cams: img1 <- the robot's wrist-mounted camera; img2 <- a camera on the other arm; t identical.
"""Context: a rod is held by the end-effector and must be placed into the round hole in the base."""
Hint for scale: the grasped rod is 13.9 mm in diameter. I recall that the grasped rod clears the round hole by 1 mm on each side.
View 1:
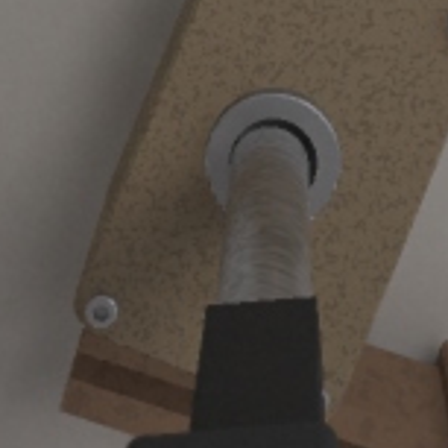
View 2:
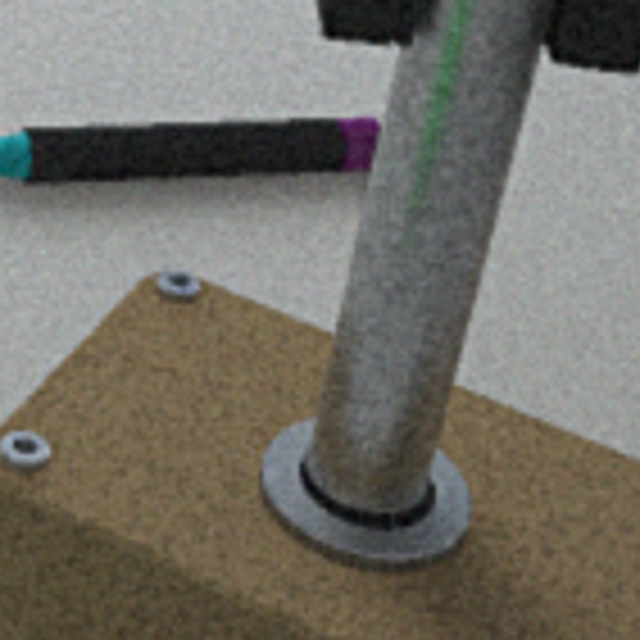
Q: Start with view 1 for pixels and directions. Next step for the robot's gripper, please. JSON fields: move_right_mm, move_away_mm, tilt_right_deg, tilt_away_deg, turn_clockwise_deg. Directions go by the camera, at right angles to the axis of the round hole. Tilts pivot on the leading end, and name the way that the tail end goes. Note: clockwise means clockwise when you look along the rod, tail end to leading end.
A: {"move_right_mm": 0.6, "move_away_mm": 0.5, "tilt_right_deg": 0, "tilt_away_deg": 0, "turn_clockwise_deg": 0}
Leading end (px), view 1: (269, 166)
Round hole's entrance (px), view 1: (273, 163)
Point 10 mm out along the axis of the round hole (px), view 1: (272, 195)
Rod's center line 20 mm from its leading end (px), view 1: (266, 237)
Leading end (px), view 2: (366, 471)
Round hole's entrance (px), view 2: (367, 482)
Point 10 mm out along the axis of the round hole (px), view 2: (384, 415)
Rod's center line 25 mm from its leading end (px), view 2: (409, 296)
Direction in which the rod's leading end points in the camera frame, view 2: [-0.09, 0.87, 0.49]
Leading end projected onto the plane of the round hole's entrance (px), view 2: (363, 484)
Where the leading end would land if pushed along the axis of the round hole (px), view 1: (269, 160)
